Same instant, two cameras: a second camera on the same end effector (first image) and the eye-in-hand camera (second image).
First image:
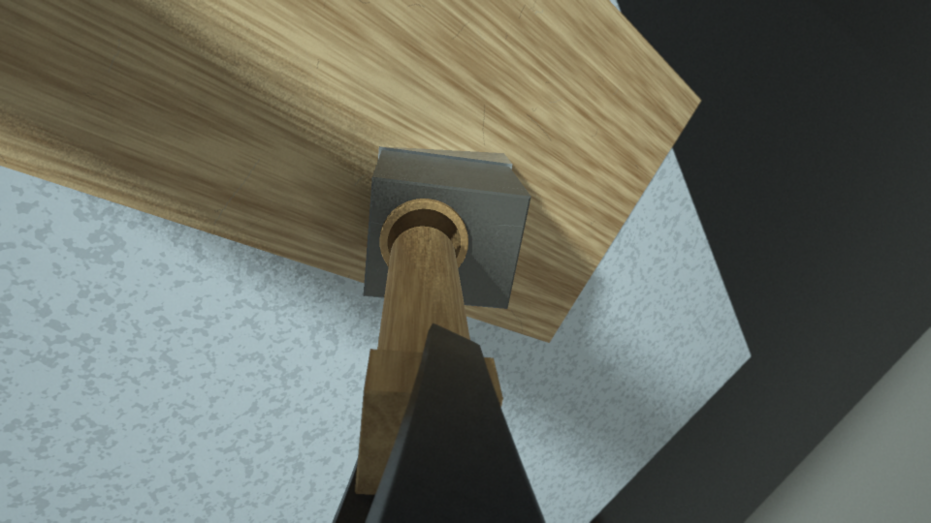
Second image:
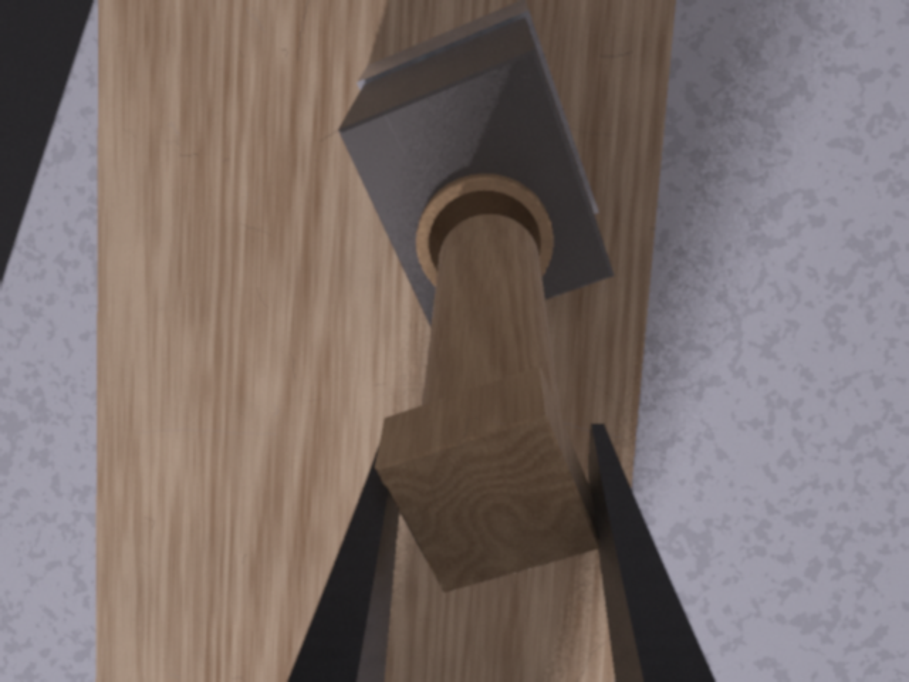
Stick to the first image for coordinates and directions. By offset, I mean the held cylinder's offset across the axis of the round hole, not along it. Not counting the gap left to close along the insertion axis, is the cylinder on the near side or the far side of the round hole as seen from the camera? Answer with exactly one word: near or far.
far
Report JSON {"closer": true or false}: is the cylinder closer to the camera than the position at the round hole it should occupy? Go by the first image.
{"closer": false}
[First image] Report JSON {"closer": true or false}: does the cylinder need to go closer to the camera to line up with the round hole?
{"closer": true}
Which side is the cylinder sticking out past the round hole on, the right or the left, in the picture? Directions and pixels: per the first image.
left
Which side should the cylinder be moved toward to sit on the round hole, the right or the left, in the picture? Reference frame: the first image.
right
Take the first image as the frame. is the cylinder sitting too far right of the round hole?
no
